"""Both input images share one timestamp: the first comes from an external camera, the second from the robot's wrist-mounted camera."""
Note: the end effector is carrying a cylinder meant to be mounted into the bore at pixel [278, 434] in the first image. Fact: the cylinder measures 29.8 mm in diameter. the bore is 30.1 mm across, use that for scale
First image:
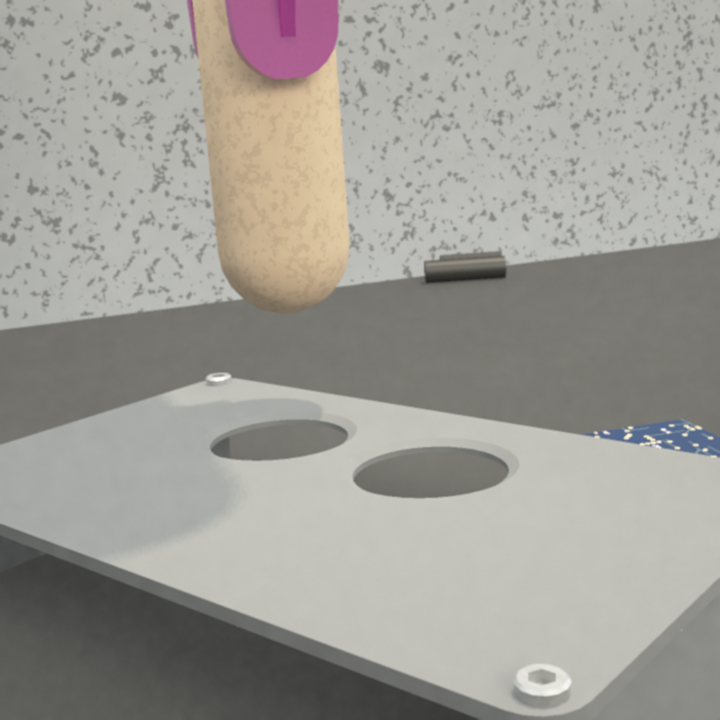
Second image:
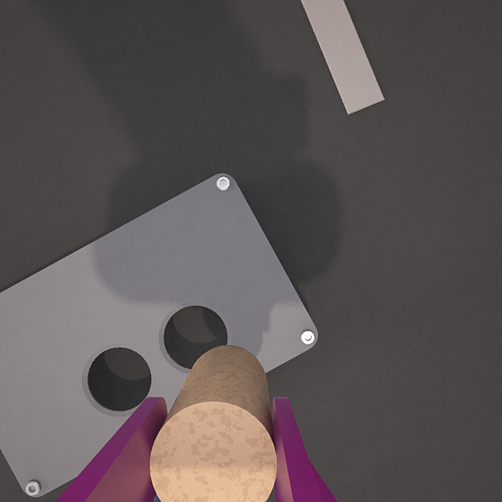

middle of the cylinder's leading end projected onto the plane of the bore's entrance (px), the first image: [297, 408]

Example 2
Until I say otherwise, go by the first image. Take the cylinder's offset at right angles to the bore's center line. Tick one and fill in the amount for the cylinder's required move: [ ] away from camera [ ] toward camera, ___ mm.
Toward camera, 19.3 mm

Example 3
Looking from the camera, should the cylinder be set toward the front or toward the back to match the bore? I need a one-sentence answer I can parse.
It should be set toward the front.
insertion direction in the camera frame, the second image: [0.00, 0.00, 1.00]
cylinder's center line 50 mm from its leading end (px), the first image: [270, 86]
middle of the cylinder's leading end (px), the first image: [289, 310]
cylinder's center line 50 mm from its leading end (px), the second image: [220, 426]
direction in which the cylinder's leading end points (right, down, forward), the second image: [0.00, 0.00, 1.00]
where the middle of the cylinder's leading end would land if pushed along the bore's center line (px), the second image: [232, 359]
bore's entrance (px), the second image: [195, 338]
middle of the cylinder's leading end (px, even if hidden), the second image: [229, 374]
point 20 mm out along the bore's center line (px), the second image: [188, 348]
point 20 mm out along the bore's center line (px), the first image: [270, 344]
